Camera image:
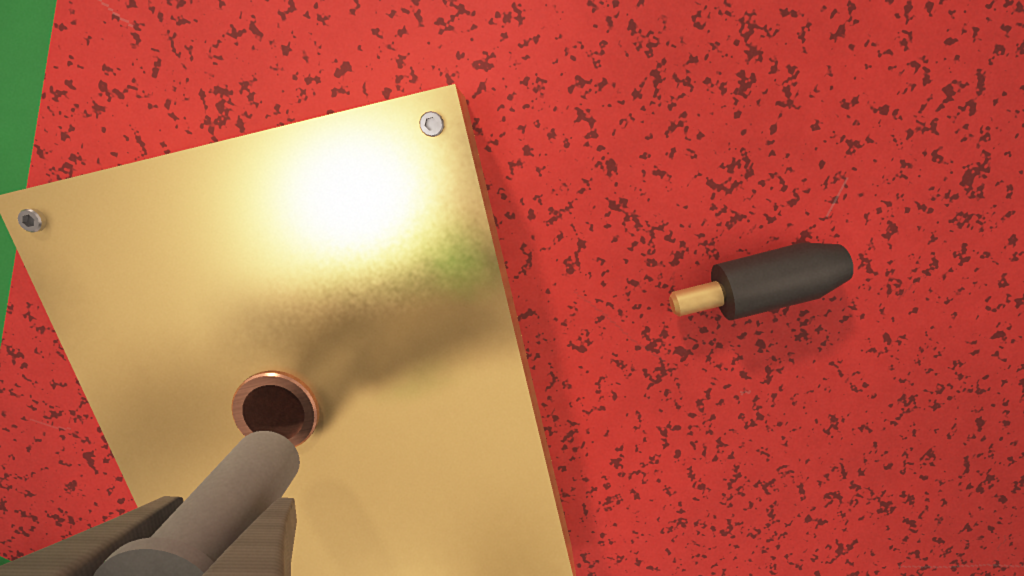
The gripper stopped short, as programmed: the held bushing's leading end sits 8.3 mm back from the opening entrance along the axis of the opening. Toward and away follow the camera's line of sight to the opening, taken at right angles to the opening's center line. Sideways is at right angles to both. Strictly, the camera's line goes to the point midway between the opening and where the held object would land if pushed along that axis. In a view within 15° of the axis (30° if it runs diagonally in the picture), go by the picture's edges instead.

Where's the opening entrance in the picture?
(273, 413)
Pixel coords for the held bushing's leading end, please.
(267, 459)
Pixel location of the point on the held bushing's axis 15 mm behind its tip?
(225, 512)
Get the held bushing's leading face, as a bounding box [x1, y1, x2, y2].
[234, 431, 299, 487]
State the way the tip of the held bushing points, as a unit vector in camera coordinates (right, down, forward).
[-0.02, -0.25, 0.97]
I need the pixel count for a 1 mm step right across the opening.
5.2
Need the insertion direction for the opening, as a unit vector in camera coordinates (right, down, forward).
[0.00, -0.25, 0.97]
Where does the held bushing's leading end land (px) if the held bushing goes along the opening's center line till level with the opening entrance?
(286, 436)
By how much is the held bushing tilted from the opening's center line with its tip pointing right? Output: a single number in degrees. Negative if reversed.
-1
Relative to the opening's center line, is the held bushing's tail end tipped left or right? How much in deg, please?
1° right
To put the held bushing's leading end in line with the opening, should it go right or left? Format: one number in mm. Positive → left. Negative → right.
5
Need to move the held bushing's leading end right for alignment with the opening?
No
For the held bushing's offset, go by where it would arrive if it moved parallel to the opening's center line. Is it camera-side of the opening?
No.
